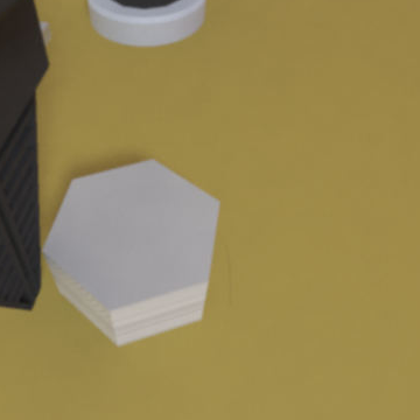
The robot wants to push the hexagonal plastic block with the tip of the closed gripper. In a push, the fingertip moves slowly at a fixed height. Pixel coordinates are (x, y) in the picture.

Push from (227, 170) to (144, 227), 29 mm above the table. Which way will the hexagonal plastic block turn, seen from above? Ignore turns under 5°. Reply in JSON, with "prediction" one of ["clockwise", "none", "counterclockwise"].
{"prediction": "none"}
